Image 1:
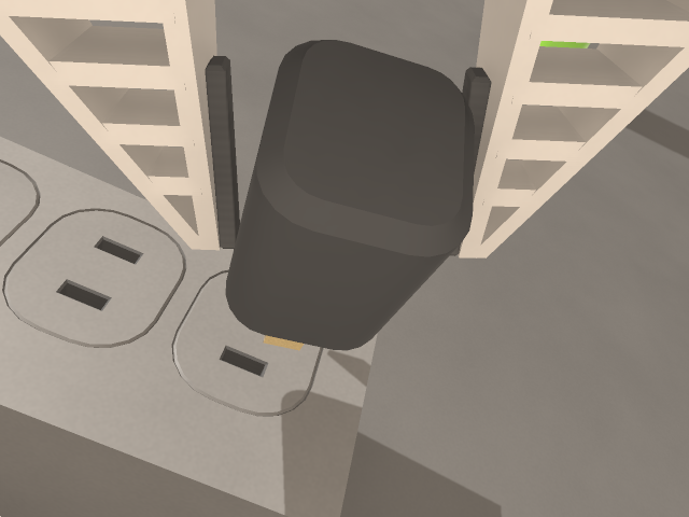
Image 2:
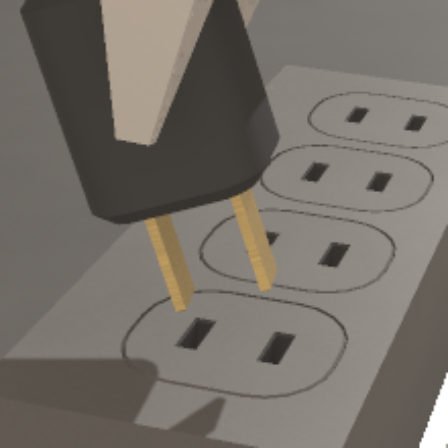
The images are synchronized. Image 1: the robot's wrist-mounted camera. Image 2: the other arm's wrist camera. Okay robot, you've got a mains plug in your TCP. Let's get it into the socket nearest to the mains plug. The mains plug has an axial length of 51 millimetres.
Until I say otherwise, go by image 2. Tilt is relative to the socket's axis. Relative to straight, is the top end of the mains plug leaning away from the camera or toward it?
It leans 8 degrees away from the camera.

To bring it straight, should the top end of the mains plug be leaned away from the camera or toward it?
Lean it 8 degrees toward the camera.

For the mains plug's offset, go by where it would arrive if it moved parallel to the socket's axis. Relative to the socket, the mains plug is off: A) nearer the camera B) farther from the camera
A

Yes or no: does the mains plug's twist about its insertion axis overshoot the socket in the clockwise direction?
No

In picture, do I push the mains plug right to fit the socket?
Yes

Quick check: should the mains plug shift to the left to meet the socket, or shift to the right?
It should shift to the right.

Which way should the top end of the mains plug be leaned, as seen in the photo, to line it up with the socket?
Right

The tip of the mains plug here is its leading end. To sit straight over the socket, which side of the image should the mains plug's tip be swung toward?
Left

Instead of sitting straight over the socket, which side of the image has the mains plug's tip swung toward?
Right
